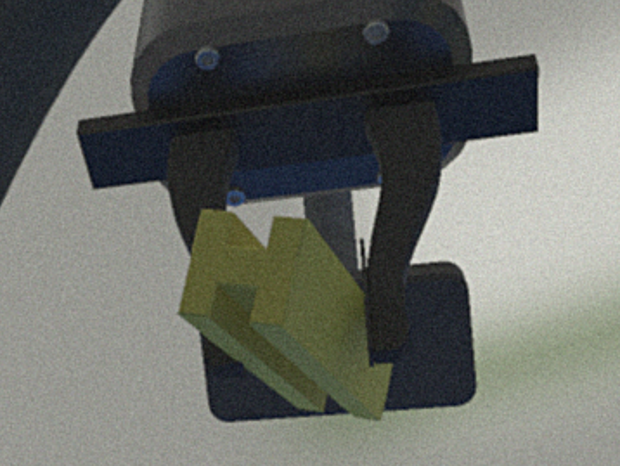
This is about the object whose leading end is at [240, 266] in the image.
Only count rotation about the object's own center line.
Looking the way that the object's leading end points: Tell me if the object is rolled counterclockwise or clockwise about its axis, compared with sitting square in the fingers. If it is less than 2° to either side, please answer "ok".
counterclockwise
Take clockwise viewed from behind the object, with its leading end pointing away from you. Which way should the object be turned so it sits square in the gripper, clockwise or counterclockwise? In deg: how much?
clockwise, 16°
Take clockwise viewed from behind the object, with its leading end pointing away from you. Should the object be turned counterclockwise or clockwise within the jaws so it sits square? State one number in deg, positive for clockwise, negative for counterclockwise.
16
